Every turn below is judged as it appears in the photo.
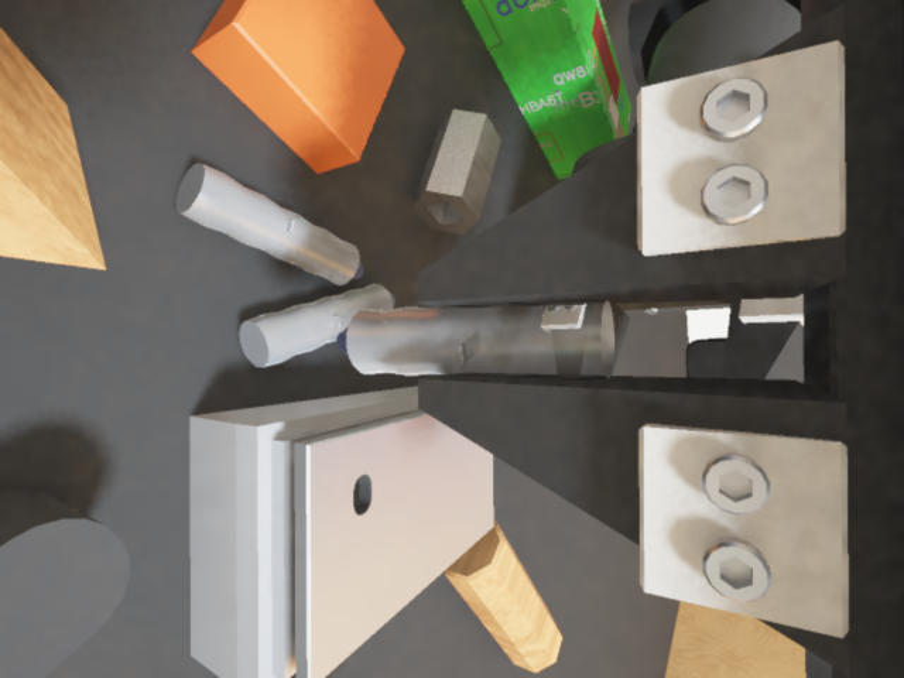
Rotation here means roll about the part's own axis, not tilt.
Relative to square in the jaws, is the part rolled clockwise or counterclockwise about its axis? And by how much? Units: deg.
Counterclockwise, 20°
